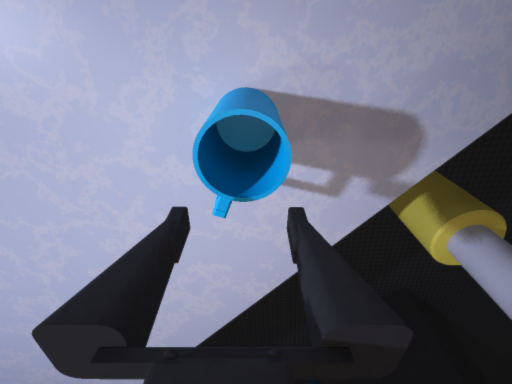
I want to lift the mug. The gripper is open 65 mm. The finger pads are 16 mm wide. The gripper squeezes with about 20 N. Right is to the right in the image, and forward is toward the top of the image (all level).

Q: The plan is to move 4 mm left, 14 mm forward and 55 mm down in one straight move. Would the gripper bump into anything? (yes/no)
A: yes

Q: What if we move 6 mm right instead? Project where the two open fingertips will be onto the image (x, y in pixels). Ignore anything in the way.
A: [198, 218] and [296, 218]

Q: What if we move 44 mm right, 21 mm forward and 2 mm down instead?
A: [256, 189] and [359, 189]

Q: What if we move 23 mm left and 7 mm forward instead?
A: [152, 209] and [252, 210]

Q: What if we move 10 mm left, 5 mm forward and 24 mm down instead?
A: [181, 193] and [270, 193]
